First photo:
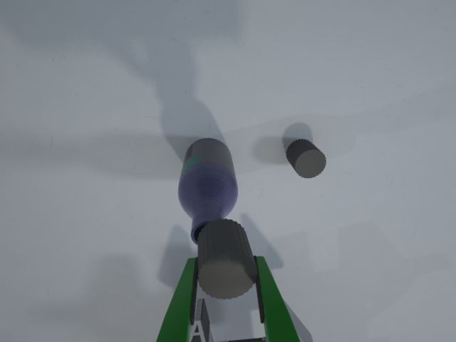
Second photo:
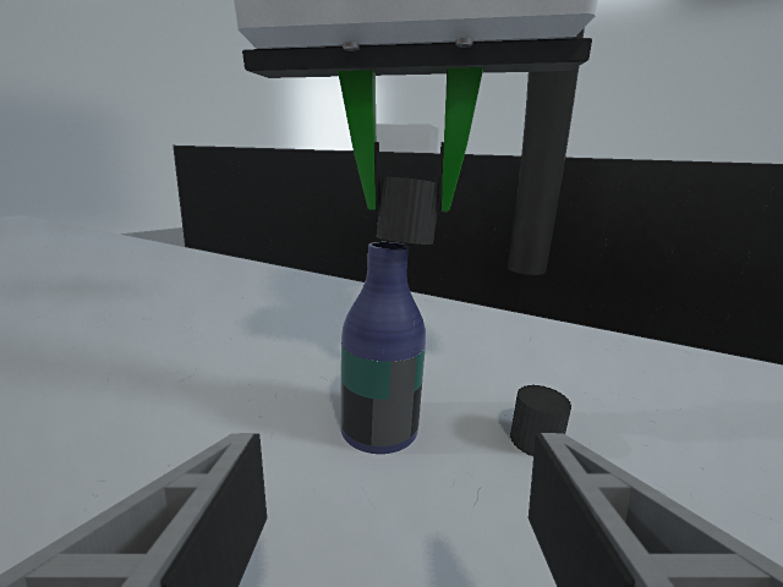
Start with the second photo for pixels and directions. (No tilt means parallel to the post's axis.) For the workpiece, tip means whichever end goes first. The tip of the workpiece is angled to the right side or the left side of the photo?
It is angled to the left side.

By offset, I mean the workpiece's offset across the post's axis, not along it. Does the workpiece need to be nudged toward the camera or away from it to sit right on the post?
Away from it

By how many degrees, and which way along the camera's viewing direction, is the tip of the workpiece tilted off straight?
5° toward the camera

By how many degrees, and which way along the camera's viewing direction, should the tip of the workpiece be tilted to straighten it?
5° away from the camera

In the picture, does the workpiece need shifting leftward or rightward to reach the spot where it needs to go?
It needs shifting leftward.
